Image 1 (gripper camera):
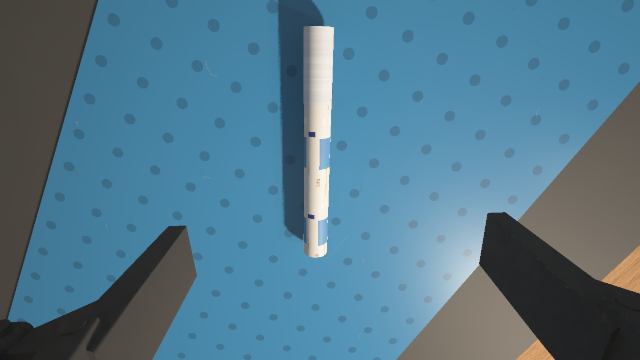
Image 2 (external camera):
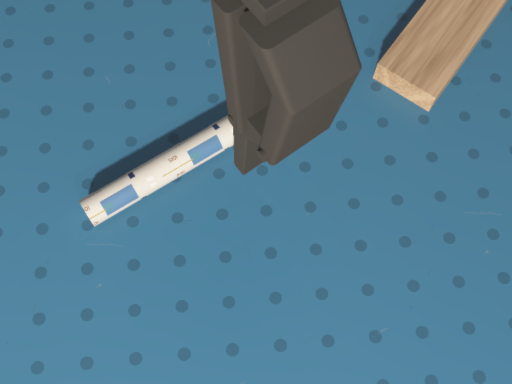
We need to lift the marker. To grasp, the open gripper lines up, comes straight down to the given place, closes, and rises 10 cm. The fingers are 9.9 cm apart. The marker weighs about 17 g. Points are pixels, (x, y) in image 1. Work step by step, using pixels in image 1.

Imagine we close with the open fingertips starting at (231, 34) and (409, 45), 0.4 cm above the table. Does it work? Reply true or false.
Way in: clear.
The fingers overlap it by 1.2 cm from their tips.
Width at the pads: 1.5 cm
Once gripped, the pads press on it head-on.
Weight: about 17 g
Center of mass: (316, 152), 6.3 cm horizontally from the middle of where it's gripped
The pads can hold that.
Answer: true
